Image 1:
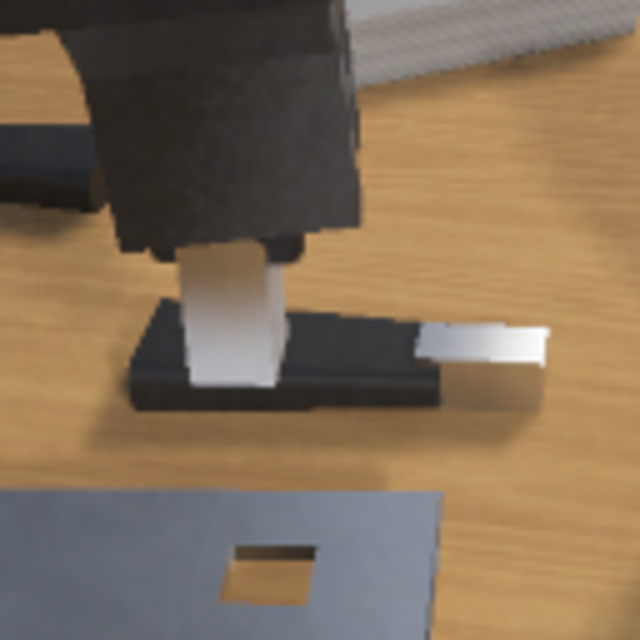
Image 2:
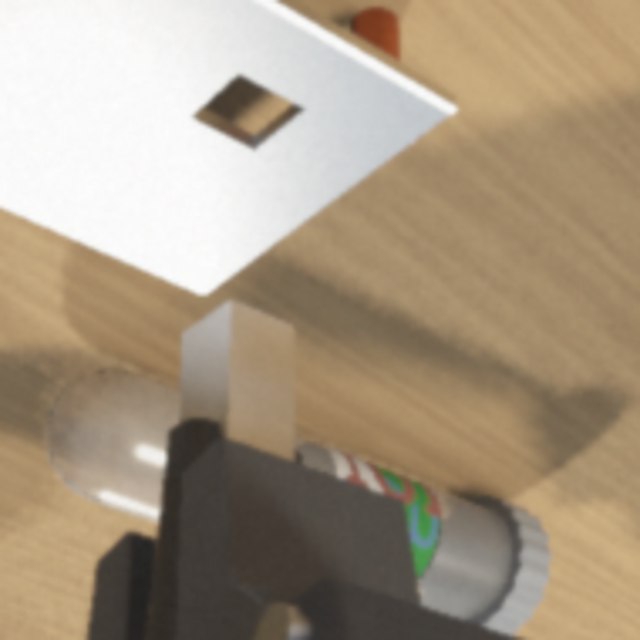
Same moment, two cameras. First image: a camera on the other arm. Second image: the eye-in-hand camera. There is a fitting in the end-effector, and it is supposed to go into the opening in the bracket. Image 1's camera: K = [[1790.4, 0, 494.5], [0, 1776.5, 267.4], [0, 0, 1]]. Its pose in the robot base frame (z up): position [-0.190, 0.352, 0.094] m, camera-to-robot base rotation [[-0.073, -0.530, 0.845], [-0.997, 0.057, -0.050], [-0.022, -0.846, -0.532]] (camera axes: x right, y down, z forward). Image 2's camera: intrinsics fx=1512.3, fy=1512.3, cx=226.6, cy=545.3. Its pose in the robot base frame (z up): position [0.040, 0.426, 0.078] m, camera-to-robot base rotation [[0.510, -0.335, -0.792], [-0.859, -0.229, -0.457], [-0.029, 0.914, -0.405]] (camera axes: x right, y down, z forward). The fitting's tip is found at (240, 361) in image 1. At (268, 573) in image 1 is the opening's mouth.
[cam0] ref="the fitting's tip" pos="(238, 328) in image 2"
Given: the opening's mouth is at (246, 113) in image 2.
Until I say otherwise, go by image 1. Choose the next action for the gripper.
It's lined up and straight, so push it straight in.
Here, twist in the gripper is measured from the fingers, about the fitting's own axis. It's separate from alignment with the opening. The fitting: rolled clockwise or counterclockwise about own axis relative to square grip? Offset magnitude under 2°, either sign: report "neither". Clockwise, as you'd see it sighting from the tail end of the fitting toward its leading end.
clockwise
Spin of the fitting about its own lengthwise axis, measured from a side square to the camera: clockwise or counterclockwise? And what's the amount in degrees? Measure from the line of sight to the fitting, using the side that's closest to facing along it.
clockwise, 12°
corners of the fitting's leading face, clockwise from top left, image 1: (206, 336), (287, 338), (275, 387), (190, 385)
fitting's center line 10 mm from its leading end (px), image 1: (230, 265)
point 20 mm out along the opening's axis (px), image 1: (247, 403)
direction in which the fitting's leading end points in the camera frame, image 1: [0.00, 0.84, 0.55]
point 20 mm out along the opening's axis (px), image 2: (241, 287)
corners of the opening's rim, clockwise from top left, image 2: (187, 117), (238, 71), (306, 109), (254, 151)
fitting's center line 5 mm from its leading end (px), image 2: (237, 377)
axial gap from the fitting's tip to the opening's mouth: 24.6 mm
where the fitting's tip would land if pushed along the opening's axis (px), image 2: (245, 111)
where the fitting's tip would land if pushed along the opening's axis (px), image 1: (265, 573)
